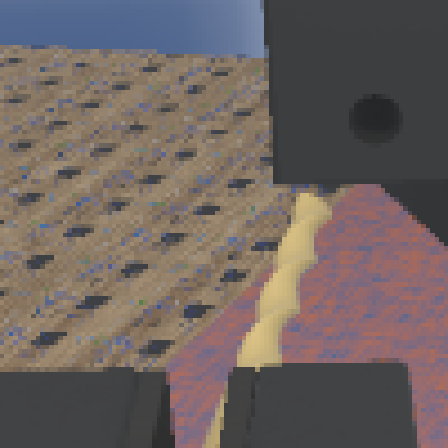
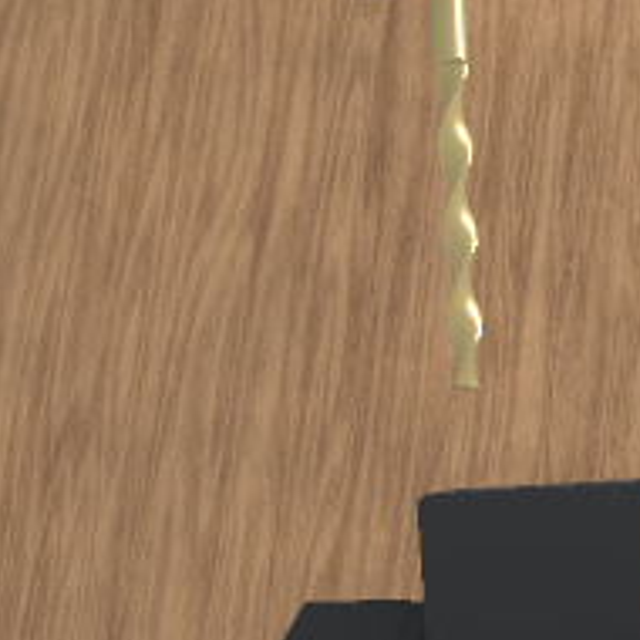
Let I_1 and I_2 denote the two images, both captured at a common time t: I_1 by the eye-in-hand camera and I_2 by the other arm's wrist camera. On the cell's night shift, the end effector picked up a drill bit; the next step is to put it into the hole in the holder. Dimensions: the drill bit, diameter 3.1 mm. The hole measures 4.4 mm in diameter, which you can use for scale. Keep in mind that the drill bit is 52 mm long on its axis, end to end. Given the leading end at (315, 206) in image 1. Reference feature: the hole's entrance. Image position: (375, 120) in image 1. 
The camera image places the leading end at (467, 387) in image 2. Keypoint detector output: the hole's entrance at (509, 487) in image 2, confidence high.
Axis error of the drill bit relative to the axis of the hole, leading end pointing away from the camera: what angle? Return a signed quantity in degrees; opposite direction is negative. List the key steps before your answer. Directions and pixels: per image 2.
If it were straight, the drill bit would be seen about 93° from end-on
It's seen about 99° from end-on
Its back end leans 99 - 93 = 6° away from the camera, so its leading end points towards the camera
So: -6
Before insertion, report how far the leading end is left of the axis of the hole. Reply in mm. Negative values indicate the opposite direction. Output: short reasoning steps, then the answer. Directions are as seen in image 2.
Leading end at (467, 387), hole at (509, 487)
Gap along the axis ≈ 8.8 mm
Pushed straight in, it lands at (473, 488)
Its miss has a component of 35.6 px left
Scale that way ≈ 11.76 px/mm
Offset = 35.6 / 11.76 = 3.0 mm
So: +3.0
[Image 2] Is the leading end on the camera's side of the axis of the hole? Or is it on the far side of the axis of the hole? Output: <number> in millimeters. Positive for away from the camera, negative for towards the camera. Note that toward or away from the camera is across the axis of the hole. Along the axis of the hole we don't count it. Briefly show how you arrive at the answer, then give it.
Image 2: leading end at (467, 387), hole at (509, 487)
Image 1: leading end at (315, 206), hole at (375, 120)
Let g be the gap along the axis, d the offset away from image 2's camera, and s the offset to the right in image 2
s ≈ -3.0 mm
In image 2 it looks 8.9 mm out along the axis: 1.0 g + 0.01 d = 8.9
In image 1 it looks -4.4 mm across the axis (right is positive): -0.99 d - 0.16 s = -4.4
Solving: g = 8.9 mm, d = 4.9 mm
So: +4.9
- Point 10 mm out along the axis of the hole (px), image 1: (373, 170)
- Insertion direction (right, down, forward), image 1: [-0.01, -0.45, 0.89]
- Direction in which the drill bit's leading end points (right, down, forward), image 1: [0.10, -0.45, 0.89]
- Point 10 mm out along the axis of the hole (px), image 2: (501, 369)
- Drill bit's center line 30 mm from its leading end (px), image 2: (450, 51)
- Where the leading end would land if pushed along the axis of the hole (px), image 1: (320, 160)
